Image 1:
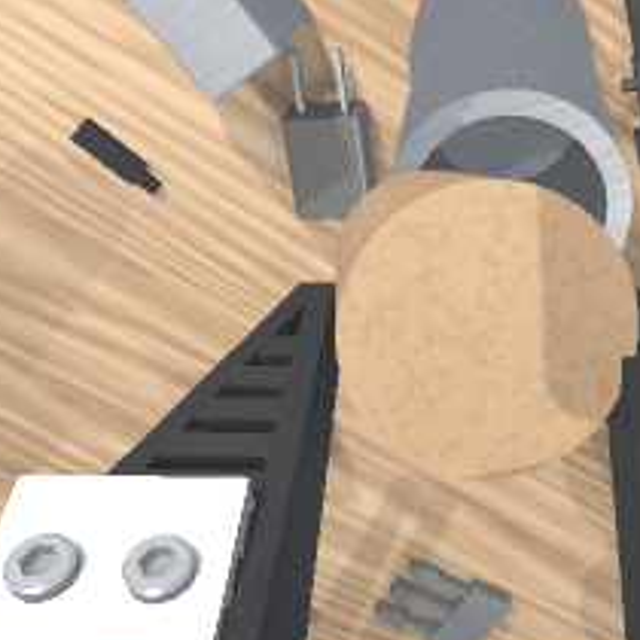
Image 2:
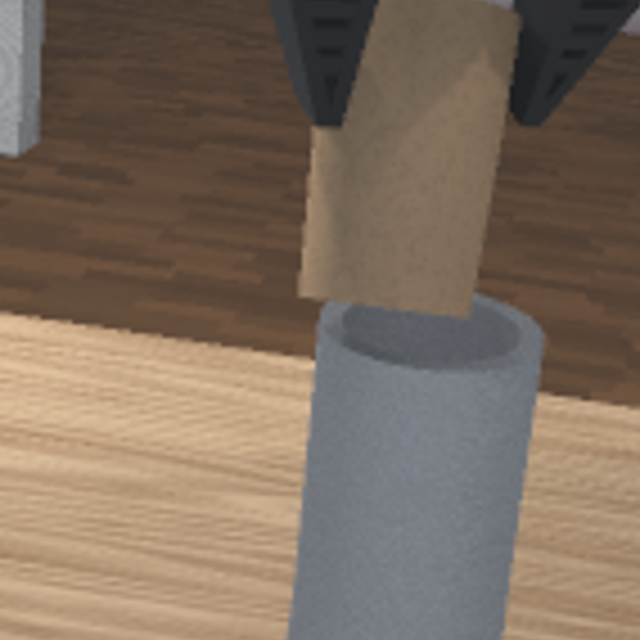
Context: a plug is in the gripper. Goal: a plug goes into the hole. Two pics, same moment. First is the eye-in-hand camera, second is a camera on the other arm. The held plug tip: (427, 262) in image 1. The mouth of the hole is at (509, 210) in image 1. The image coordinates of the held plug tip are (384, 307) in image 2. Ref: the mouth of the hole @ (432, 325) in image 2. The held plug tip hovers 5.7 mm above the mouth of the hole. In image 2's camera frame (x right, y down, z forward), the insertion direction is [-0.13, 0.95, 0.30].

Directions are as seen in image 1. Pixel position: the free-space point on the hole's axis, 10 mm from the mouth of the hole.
(511, 243)
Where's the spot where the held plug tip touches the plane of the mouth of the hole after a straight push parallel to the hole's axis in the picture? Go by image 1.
(429, 243)
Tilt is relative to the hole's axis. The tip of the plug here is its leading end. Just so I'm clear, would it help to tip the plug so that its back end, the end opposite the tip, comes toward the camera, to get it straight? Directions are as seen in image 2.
Yes
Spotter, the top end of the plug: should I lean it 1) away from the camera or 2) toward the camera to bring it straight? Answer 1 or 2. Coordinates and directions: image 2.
2
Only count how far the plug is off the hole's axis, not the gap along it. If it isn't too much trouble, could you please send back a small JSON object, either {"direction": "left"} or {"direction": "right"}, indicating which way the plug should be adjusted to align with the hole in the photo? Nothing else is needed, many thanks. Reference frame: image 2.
{"direction": "right"}
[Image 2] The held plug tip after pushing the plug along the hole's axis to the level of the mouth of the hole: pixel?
(380, 345)
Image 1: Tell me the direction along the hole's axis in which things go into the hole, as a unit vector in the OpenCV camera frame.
[0.00, -0.52, 0.85]
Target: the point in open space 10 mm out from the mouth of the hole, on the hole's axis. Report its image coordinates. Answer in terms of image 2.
(440, 261)
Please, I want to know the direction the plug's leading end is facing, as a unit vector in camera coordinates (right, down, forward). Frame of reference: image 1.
[-0.19, -0.23, 0.95]
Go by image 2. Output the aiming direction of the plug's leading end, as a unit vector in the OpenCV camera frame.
[-0.13, 0.99, -0.07]
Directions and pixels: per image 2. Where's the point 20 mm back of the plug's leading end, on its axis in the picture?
(403, 165)
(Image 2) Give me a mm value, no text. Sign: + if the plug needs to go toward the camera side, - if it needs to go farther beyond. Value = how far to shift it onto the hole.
-9
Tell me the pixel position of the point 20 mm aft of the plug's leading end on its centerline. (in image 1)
(451, 289)
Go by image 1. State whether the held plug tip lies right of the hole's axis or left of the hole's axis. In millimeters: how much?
11 mm left
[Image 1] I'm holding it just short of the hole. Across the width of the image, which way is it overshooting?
To the left.
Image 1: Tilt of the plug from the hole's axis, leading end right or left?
left
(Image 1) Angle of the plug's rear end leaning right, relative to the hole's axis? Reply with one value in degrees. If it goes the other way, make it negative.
10
